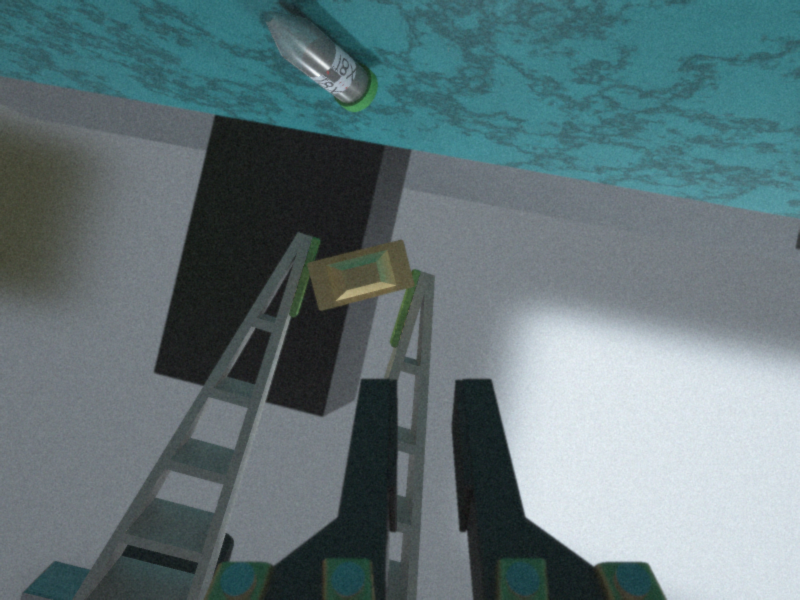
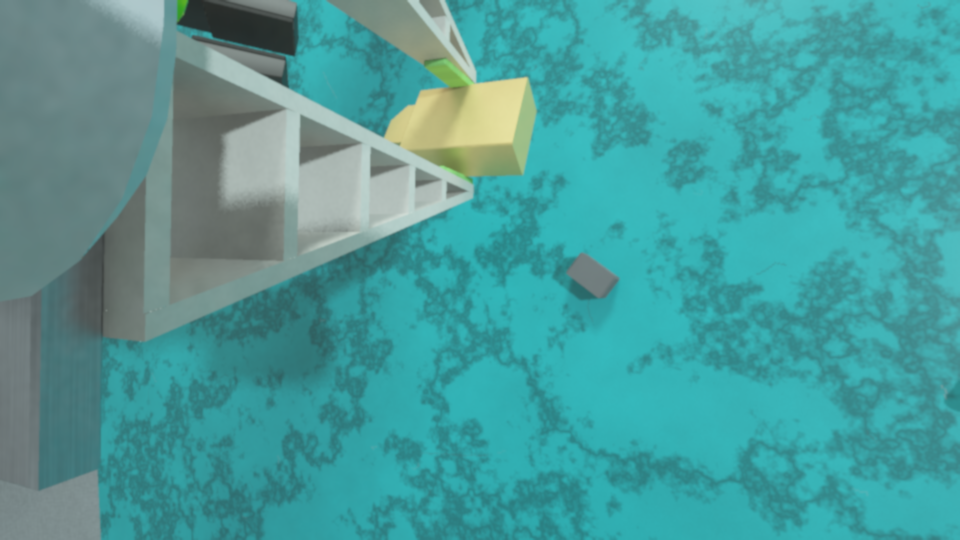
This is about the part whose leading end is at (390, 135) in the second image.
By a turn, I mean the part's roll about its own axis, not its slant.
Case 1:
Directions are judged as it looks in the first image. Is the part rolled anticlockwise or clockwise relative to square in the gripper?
Anticlockwise
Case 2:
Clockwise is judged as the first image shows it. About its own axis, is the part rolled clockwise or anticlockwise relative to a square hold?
Anticlockwise
